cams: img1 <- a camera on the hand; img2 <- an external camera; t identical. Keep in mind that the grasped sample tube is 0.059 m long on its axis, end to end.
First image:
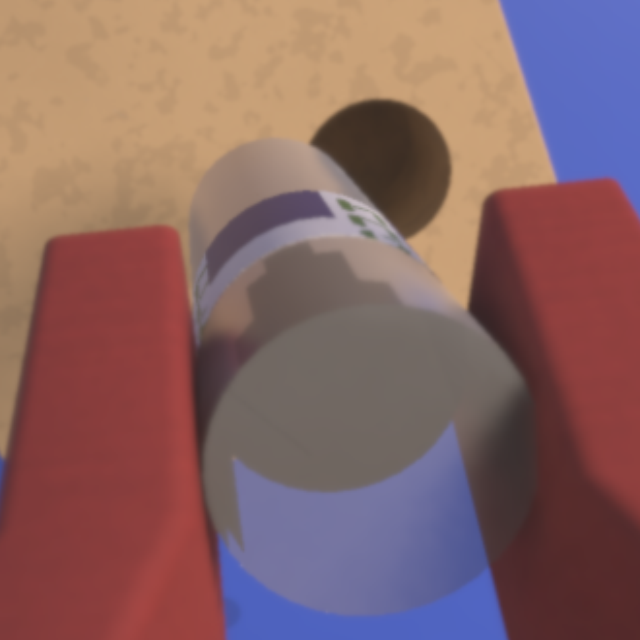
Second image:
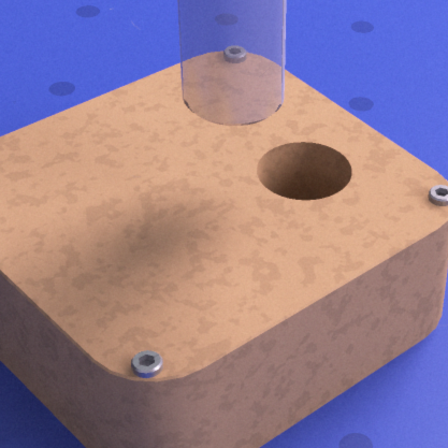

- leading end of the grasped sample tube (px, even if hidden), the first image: (272, 221)
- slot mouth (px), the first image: (376, 174)
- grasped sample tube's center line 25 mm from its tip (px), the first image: (299, 287)
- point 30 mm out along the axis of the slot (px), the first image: (426, 232)
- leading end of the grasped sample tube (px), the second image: (233, 99)
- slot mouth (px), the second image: (304, 170)
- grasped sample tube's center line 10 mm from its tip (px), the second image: (232, 48)
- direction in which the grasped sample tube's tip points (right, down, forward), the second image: [-0.10, 0.72, 0.69]
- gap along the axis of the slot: 19 mm
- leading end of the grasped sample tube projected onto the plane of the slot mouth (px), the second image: (237, 187)
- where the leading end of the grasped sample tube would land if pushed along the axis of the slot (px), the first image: (262, 186)
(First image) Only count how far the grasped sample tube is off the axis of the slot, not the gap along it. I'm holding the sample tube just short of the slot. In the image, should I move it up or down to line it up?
up
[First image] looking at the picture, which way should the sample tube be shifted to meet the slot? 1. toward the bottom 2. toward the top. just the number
2
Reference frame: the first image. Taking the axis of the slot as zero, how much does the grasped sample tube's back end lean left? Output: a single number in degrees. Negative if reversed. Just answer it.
-1
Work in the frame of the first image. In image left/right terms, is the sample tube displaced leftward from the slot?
Yes
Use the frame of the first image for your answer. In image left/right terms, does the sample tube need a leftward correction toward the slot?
No
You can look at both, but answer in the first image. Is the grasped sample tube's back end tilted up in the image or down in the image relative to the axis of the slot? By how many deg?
0°
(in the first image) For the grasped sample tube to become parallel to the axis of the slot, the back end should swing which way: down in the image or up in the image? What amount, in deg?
0°
